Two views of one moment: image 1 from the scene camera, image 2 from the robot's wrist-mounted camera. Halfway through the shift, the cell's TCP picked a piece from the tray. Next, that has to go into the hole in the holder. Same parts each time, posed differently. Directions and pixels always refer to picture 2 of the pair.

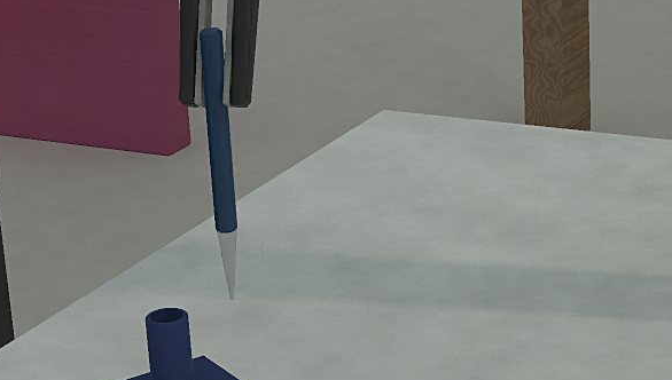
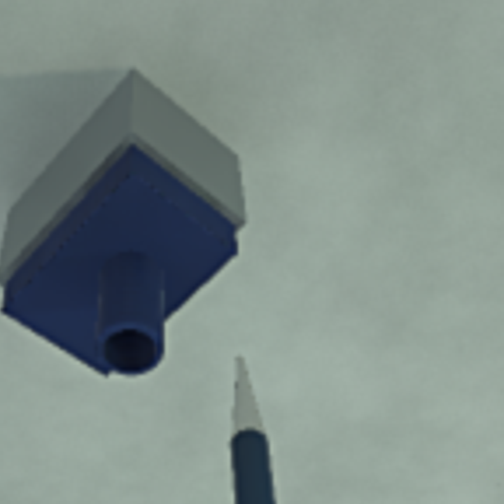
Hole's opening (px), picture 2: (130, 350)
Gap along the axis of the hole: 7 mm

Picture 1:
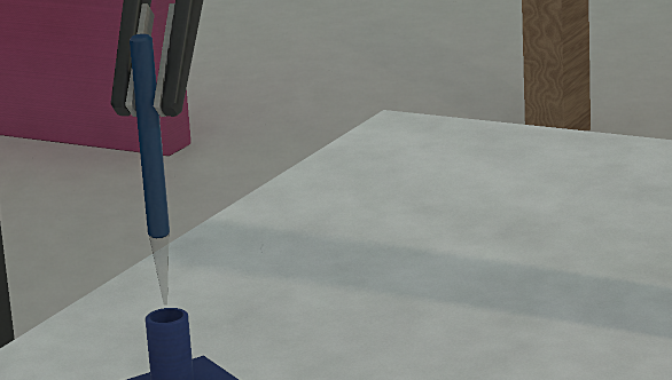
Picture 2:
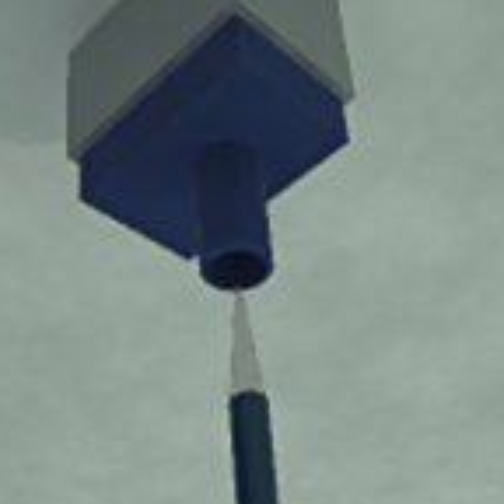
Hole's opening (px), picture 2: (236, 269)
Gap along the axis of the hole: 5 mm
